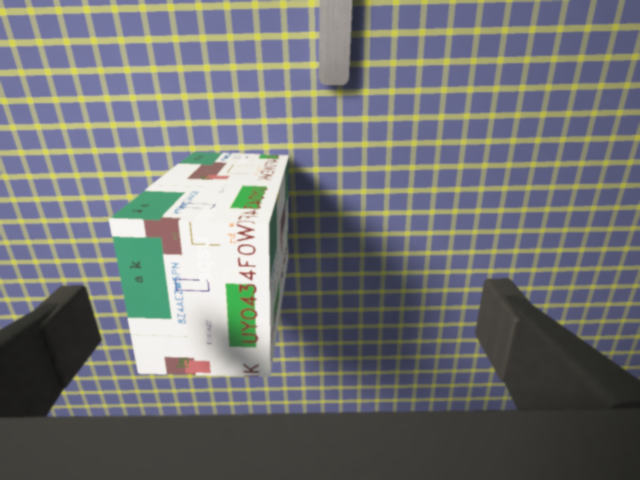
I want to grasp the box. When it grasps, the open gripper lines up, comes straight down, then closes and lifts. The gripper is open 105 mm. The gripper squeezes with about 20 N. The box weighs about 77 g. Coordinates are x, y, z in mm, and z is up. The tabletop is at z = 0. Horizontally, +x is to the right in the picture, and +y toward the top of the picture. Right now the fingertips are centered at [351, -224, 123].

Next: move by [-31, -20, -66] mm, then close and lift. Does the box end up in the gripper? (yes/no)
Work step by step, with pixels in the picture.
Open fingertips: [109, 264] and [346, 260]
Their height above the table: 57 mm
Way in: clear.
The fingers overlap it by 39 mm from their tips.
Width at the pads: 50 mm
Once gripped, the pads press on it head-on.
Weight: about 77 g
Center of mass: [225, 246], 3 mm horizontally from the middle of where it's gripped
The pads can hold that.
Answer: yes
